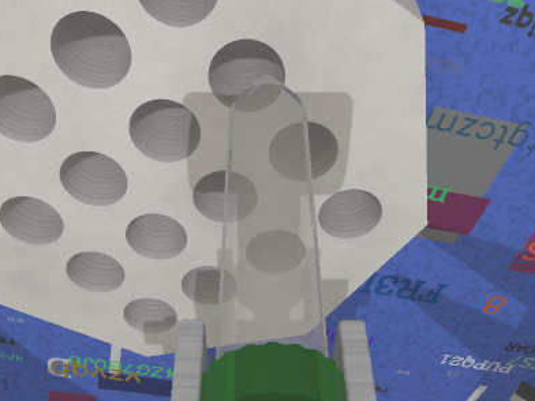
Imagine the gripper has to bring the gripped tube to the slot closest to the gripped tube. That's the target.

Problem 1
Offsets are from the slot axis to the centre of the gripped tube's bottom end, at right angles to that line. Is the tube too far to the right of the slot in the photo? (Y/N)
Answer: Y
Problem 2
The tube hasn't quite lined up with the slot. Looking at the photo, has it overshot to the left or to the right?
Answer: It has overshot to the right.
